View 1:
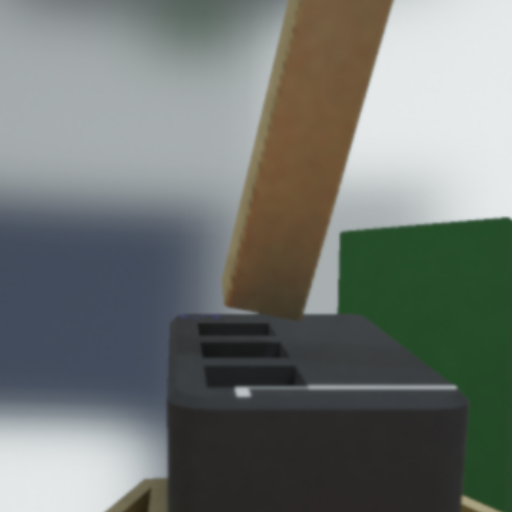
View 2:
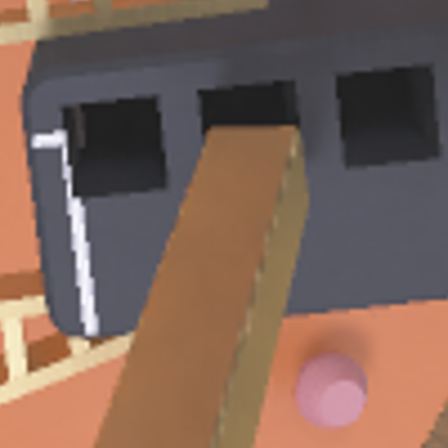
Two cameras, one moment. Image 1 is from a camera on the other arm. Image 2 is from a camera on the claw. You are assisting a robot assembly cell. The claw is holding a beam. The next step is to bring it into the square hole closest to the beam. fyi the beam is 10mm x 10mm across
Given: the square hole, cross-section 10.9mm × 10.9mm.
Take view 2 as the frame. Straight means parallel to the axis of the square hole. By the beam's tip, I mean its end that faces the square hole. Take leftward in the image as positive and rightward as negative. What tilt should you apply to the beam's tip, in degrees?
16°

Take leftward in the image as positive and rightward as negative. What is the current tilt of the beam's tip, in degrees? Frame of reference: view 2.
-16°

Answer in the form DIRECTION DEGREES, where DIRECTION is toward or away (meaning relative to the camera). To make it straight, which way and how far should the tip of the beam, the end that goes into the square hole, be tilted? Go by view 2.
away 10

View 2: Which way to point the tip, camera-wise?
Away from the camera.

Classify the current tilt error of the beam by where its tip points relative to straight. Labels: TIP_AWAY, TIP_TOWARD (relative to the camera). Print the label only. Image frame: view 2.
TIP_TOWARD

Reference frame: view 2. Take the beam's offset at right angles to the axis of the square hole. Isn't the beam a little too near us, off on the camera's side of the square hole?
No

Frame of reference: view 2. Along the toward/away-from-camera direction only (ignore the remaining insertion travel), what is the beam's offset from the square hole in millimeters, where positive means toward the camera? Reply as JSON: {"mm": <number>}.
{"mm": -2.1}

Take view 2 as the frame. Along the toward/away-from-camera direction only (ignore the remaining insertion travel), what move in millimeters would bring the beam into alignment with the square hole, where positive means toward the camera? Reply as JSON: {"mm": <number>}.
{"mm": 2.1}
